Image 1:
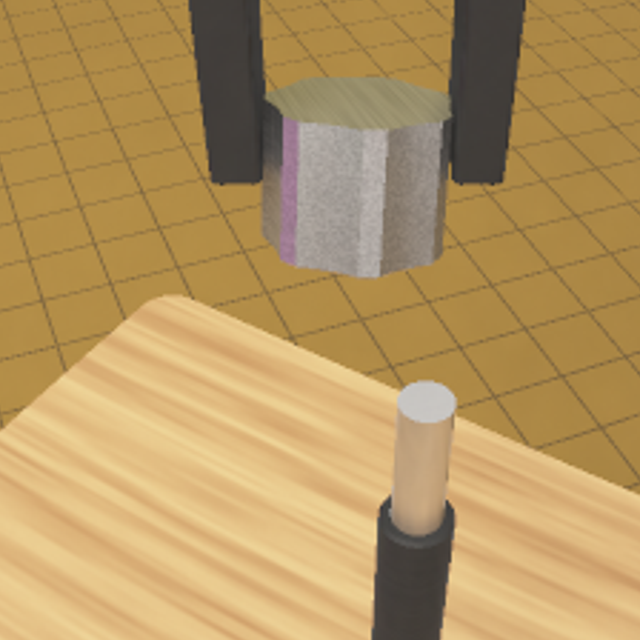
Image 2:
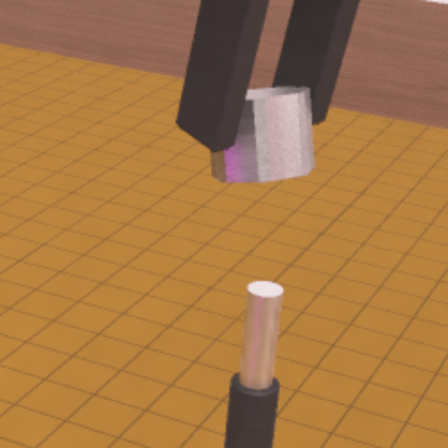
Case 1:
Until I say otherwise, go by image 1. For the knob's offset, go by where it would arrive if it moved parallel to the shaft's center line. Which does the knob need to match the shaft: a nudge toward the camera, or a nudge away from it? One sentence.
It needs a nudge away from the camera.
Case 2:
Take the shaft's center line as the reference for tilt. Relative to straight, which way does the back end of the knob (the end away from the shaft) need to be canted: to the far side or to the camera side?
Camera side
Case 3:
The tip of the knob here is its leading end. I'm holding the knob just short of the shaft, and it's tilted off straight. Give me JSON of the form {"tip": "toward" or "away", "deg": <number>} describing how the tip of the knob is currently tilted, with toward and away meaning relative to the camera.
{"tip": "toward", "deg": 15}
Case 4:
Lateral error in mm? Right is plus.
-10.5 mm
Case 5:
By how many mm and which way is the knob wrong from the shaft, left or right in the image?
10.5 mm left
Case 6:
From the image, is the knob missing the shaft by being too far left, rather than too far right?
Yes
